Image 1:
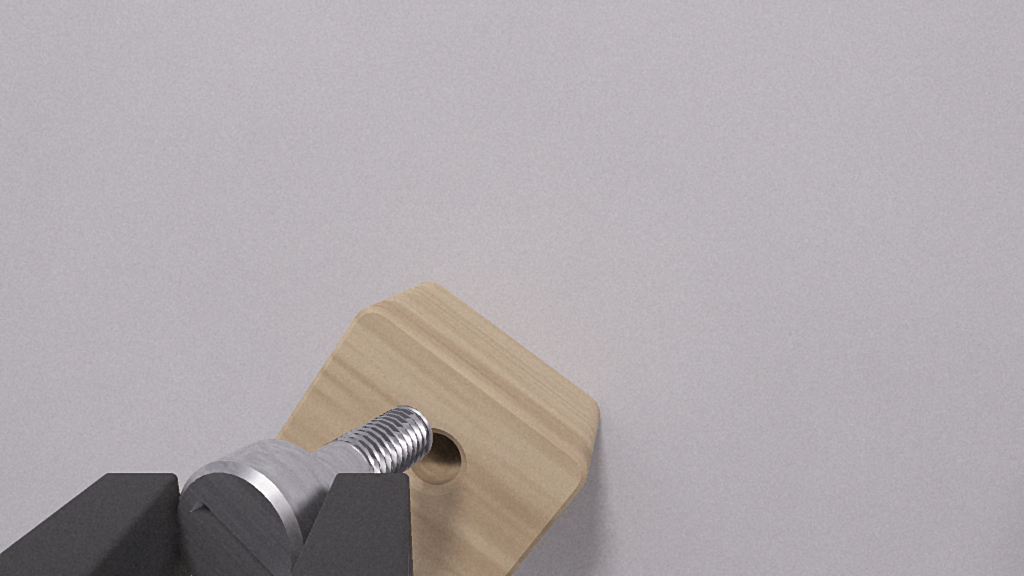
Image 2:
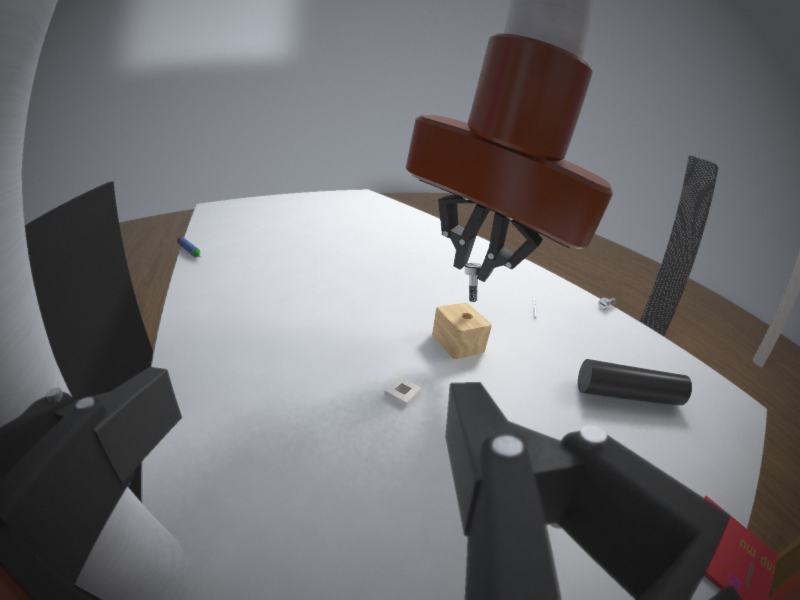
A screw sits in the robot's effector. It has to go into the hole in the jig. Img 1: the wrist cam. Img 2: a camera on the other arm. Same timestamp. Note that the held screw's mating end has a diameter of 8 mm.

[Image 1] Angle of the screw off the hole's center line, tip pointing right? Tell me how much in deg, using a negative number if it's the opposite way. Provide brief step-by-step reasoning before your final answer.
Tip at [408, 433]
30 mm back along its center line: [248, 532]
If it were straight, that would be at [300, 544]
The difference has a component of 55.5 px left
At about 9.82 px/mm, that's 55.5 / 9.82 = 5.7 mm
Its back end leans asin(5.7 / 30) = 11° that way, so its tip points right
Answer: 11
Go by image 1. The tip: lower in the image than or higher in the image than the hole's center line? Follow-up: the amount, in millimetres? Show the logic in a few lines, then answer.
Tip at [408, 433], hole at [432, 461]
Gap along the axis ≈ 11.4 mm
Pushed straight in, it lands at [433, 406]
Its miss has a component of 55.2 px up in the image
Scale that way ≈ 6.37 px/mm
Offset = 55.2 / 6.37 = 8.7 mm
Answer: Higher, 8.7 mm
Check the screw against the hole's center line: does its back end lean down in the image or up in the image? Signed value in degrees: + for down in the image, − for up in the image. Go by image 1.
-1
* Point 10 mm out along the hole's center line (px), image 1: [410, 489]
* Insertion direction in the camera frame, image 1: [0.19, -0.15, 0.97]
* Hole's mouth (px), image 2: [466, 315]
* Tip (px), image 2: [473, 300]
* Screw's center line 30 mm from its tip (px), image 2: [473, 267]
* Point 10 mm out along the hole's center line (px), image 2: [469, 305]
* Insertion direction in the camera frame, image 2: [-0.08, 0.88, 0.47]
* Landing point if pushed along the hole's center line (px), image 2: [470, 312]
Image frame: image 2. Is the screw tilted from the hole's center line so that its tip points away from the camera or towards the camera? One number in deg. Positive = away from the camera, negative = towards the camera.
-3
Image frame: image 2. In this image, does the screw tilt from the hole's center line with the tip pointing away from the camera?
No
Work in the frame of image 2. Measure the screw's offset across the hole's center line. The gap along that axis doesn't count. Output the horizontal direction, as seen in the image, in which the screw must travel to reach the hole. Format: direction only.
left
